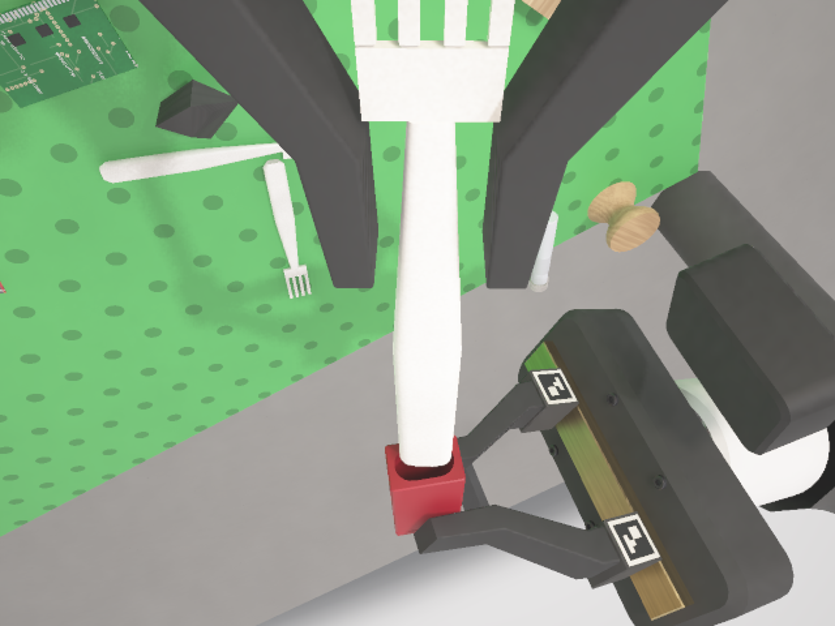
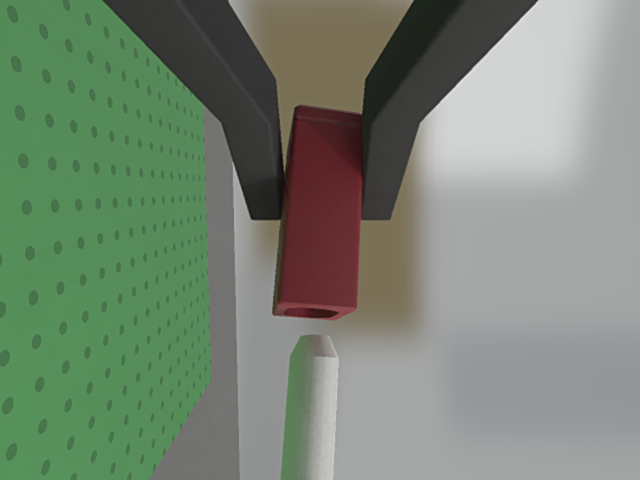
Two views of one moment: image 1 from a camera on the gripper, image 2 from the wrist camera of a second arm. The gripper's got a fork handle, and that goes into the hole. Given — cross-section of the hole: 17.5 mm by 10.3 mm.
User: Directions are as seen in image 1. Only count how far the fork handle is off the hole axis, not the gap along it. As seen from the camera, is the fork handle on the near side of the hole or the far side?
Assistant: near

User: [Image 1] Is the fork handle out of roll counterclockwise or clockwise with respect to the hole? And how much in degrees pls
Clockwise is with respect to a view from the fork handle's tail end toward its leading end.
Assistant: clockwise, 10 degrees
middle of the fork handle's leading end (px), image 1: (425, 459)
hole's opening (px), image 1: (424, 461)
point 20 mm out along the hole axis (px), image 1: (424, 430)
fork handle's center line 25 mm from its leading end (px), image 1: (426, 417)
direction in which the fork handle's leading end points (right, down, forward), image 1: [0.00, 0.62, 0.78]
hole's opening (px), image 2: (310, 313)
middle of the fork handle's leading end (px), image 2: (314, 336)
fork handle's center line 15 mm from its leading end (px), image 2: (309, 417)
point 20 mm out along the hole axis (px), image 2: (302, 421)
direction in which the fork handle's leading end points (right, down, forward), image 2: [0.06, -0.96, 0.28]
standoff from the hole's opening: 4.4 mm
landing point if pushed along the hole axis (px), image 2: (316, 313)
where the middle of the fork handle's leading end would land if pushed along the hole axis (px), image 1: (425, 465)

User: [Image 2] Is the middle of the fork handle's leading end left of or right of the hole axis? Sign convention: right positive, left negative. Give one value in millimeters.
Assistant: 1.2
